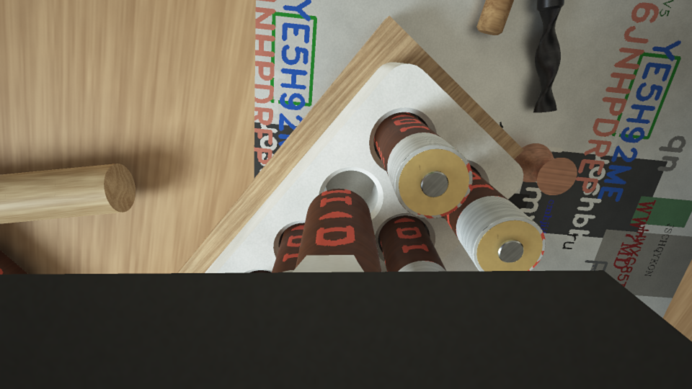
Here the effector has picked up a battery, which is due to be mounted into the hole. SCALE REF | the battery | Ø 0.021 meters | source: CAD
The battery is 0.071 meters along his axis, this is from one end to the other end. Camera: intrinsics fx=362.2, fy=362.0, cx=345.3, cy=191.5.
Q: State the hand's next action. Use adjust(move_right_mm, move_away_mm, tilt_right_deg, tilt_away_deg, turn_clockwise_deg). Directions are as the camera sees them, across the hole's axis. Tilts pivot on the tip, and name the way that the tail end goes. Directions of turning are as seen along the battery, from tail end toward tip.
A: adjust(4.9, 6.1, 0, 0, 0)
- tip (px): (338, 218)
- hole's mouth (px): (351, 198)
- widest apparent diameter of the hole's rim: 55 px
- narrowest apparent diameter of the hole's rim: 51 px
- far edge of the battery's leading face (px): (340, 246)
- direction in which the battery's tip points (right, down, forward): [-0.02, -0.35, 0.94]
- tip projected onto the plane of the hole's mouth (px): (338, 184)
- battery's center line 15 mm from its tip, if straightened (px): (338, 239)
